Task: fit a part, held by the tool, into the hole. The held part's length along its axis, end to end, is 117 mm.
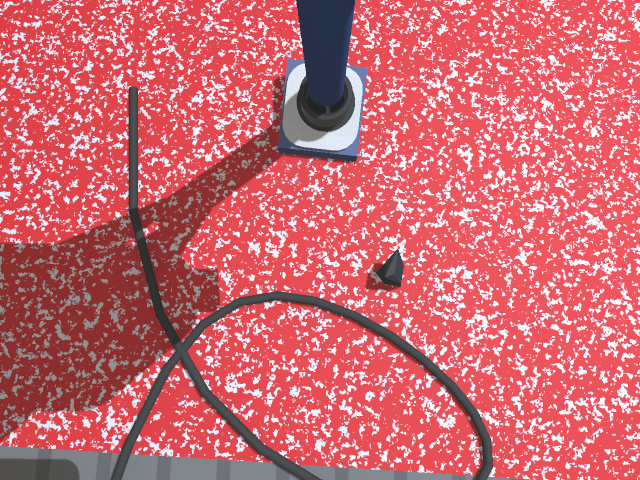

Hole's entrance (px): [326, 93]
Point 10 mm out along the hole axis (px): [326, 87]

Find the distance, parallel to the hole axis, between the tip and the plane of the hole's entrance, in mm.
Hard to tell from nearly end-on: roughly 0 to 14 mm. A look from the side would help.
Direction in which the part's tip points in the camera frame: [0.00, -0.02, 1.00]
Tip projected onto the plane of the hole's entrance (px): [325, 88]
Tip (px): [325, 88]
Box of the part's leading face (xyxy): [308, 70, 343, 106]
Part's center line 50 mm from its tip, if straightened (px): [326, 52]

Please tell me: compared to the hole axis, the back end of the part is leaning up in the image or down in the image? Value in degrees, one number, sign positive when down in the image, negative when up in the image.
0
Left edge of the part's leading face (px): [308, 88]

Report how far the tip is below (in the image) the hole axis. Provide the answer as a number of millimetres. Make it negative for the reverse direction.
-2.2

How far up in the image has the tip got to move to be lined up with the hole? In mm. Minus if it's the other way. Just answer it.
-2.2
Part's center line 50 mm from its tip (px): [325, 53]
